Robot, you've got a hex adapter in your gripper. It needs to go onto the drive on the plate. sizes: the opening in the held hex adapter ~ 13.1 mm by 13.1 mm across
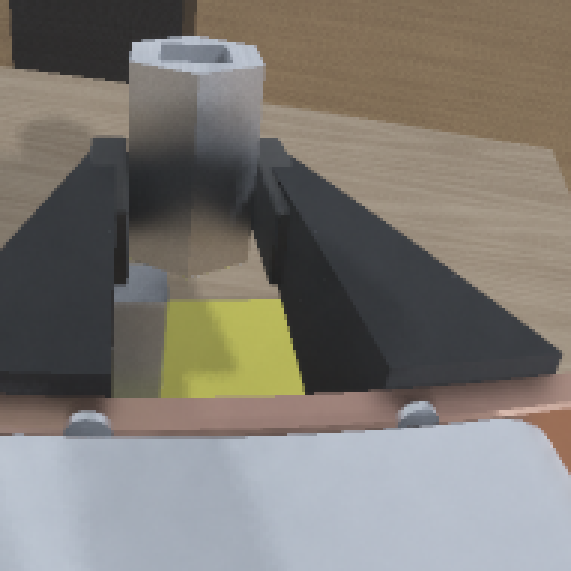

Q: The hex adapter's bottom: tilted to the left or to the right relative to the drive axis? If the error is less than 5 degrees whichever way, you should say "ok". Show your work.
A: Bottom at (186, 243)
30 mm back along its center line: (193, 106)
If it were straight, that would be at (195, 115)
The difference has a component of 2.1 px to the left
At about 5.29 px/mm, that's 2.1 / 5.29 = 0.4 mm
Its top leans asin(0.4 / 30) = 1° that way, so its bottom points to the right
Final answer: ok
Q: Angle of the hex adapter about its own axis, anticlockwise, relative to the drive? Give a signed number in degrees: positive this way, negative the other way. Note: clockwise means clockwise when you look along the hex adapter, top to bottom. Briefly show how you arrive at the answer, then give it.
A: Across its bottom, its midline runs from (127, 241) to (244, 245)
Matched to the drive, that would run from (127, 243) to (244, 243)
So it's rolled about 3° clockwise
Final answer: -3
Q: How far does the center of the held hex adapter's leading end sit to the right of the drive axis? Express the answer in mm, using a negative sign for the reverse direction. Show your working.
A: Bottom at (186, 243), drive at (138, 282)
Gap along the axis ≈ 10.8 mm
Pushed straight on, it lands at (183, 283)
Its miss has a component of 44.5 px to the right
Scale that way ≈ 4.63 px/mm
Offset = 44.5 / 4.63 = 9.6 mm
Final answer: 9.6
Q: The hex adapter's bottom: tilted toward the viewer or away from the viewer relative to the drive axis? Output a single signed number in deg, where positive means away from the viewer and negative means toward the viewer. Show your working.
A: If it were straight, the hex adapter would be seen about 53° from end-on
It's seen about 61° from end-on
Its top leans 61 - 53 = 8° away from the viewer, so its bottom points toward the viewer
Final answer: -8
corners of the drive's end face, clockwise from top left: (109, 263), (166, 264), (169, 302), (108, 302)
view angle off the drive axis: 50 degrees
